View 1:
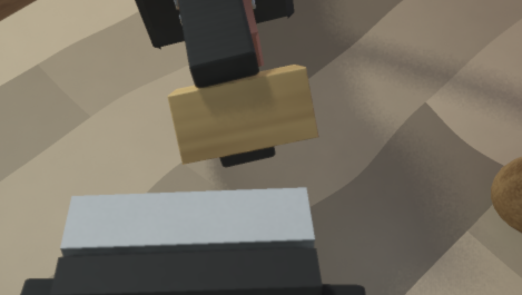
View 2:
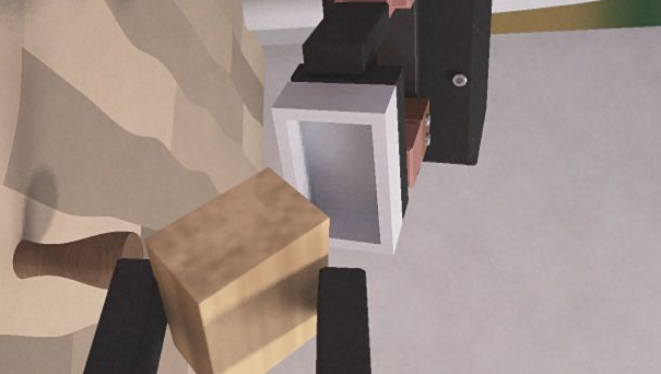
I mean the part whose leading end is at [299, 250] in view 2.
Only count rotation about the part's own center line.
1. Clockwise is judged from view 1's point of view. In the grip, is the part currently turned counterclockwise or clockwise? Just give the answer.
Clockwise
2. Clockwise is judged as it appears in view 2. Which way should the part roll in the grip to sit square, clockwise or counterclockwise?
Clockwise
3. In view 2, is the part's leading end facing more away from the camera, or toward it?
Away
